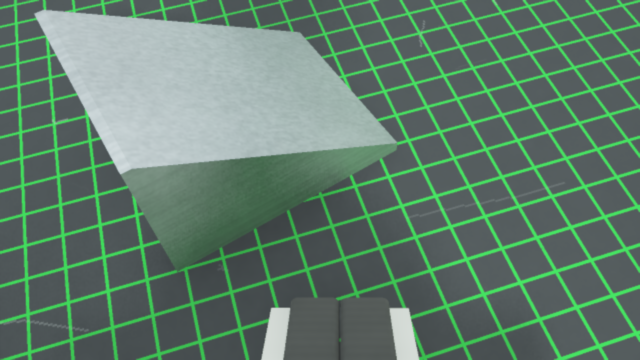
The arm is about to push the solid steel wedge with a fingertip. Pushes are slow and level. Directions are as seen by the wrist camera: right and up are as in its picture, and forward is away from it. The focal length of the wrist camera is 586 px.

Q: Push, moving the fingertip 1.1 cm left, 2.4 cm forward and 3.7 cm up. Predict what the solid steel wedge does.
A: It slides, and turns counterclockwise by about 15° (seen from above).
